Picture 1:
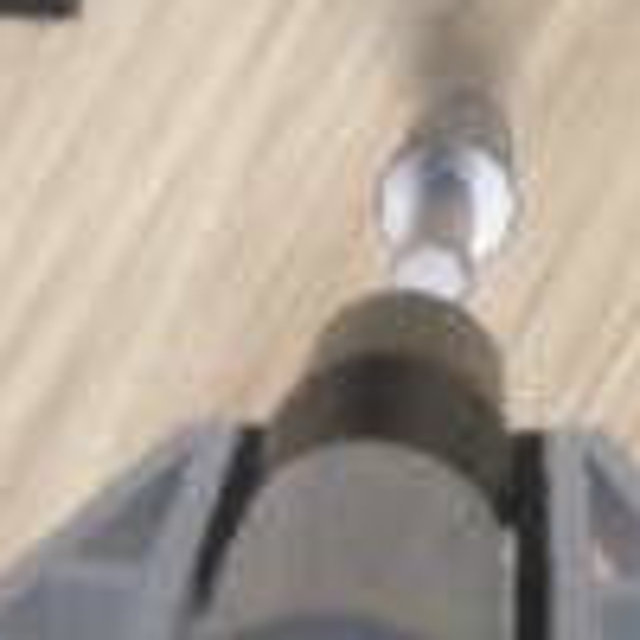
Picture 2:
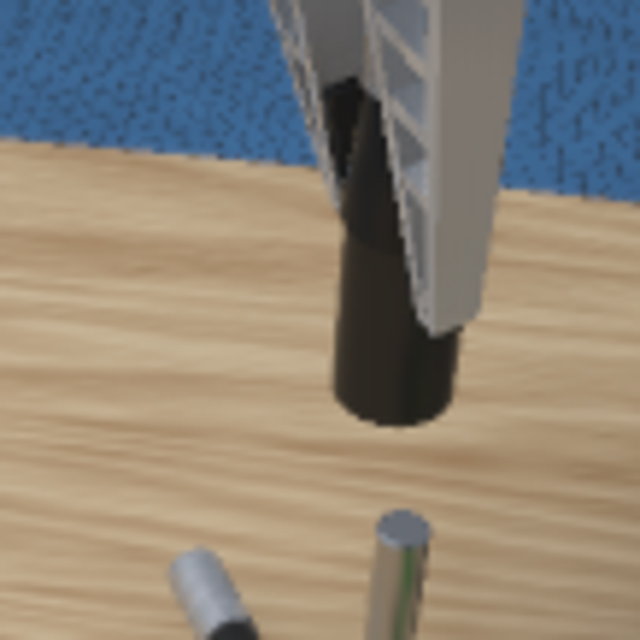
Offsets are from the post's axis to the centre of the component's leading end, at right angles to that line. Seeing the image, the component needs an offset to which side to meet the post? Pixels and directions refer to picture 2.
The right

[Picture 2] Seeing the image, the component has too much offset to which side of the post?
The left

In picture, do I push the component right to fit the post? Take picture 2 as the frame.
Yes

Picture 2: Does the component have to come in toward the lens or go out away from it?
out

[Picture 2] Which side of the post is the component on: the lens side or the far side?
the lens side

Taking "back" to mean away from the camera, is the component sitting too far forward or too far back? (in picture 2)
too far forward
